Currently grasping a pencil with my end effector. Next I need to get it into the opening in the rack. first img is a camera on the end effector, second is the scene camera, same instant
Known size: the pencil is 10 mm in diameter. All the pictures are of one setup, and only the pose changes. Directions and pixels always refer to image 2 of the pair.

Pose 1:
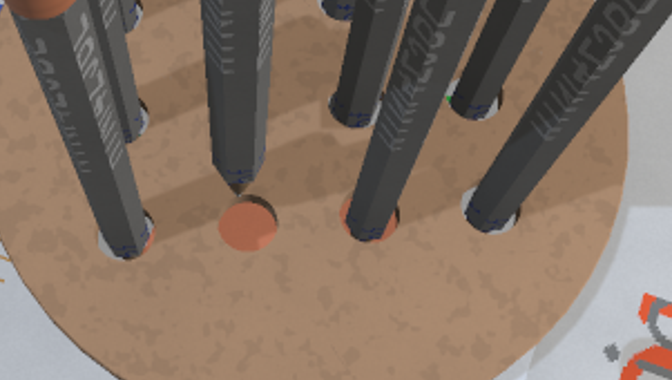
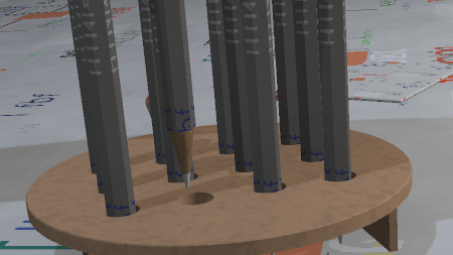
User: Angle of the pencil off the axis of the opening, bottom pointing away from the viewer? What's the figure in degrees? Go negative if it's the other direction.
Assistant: +2
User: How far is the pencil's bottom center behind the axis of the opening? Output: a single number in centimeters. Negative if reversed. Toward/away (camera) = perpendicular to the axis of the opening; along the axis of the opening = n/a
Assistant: +0.50
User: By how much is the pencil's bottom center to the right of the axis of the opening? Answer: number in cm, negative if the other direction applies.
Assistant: -0.24

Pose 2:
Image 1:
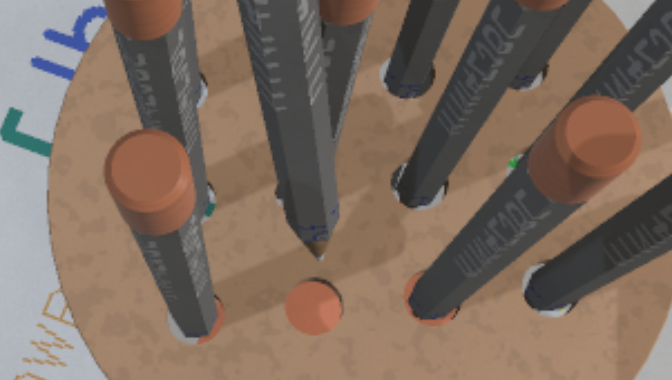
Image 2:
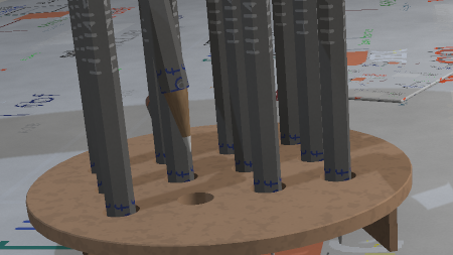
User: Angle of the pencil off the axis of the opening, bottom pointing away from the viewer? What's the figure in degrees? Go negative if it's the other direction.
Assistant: -8
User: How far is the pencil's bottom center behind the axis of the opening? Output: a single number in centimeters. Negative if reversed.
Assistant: +0.74
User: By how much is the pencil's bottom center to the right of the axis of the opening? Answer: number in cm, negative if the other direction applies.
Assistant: -0.03

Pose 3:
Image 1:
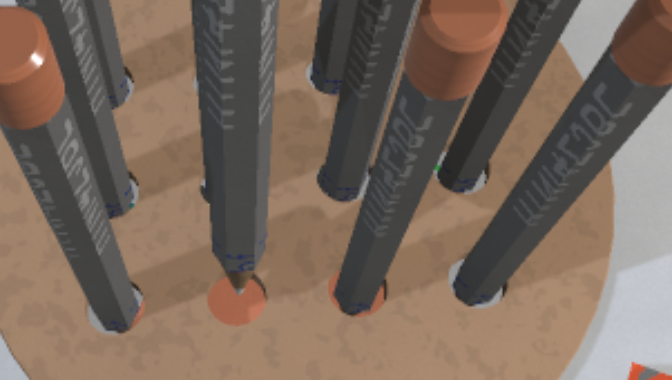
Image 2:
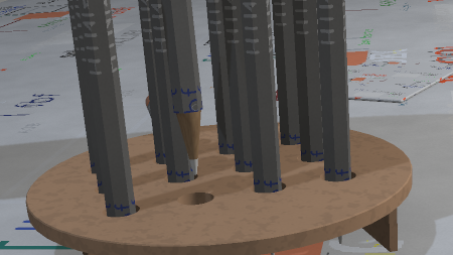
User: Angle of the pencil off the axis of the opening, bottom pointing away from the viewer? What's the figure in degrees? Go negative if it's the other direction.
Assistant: -6
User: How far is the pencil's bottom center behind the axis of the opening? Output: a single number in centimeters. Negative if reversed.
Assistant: -0.17
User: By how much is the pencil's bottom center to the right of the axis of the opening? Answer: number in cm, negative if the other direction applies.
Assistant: +0.07

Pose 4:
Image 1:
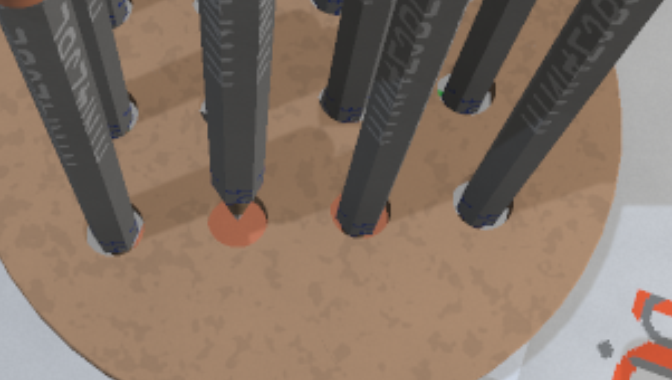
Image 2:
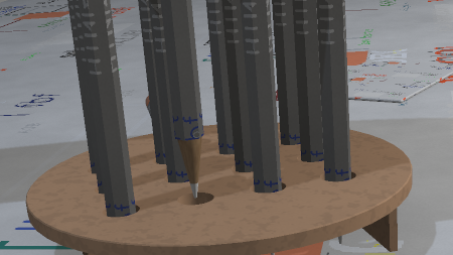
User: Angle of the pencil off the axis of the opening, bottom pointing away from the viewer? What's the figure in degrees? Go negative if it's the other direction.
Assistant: 0
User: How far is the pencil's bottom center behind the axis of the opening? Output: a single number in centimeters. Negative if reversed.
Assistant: 0.00
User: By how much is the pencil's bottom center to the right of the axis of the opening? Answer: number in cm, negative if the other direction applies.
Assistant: 0.00

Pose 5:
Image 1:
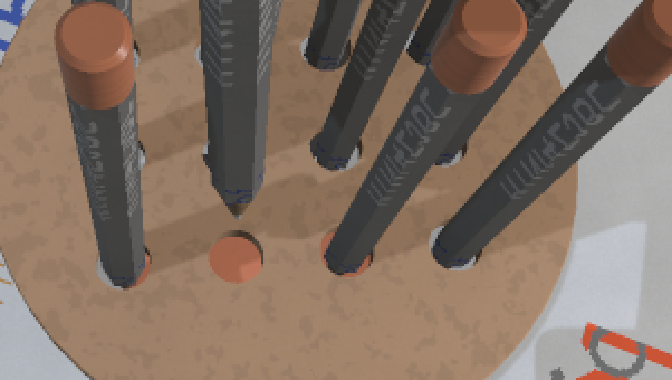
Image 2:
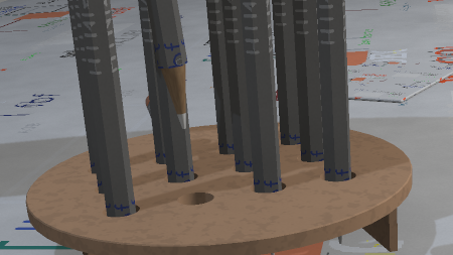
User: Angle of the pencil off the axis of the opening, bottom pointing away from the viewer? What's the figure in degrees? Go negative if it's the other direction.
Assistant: 0
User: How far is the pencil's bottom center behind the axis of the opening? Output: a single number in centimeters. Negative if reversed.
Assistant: +0.16
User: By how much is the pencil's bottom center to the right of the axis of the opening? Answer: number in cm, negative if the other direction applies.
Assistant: -0.16

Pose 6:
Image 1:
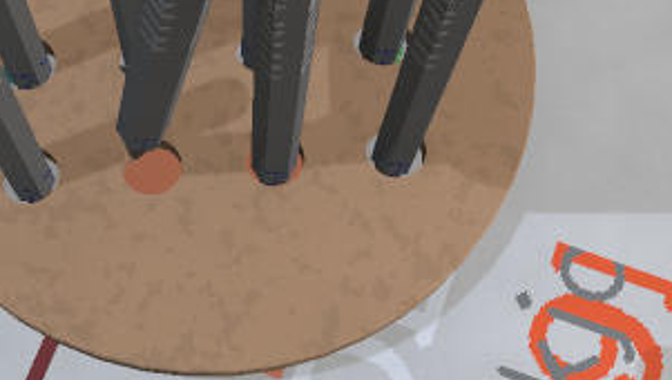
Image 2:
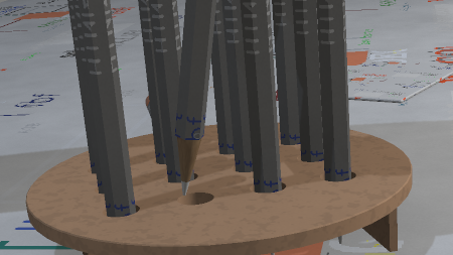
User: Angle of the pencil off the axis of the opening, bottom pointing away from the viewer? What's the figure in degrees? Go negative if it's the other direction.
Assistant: +5
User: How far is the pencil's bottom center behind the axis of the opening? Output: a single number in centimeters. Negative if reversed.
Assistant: +0.07
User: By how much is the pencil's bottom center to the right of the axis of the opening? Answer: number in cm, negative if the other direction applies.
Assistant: -0.38
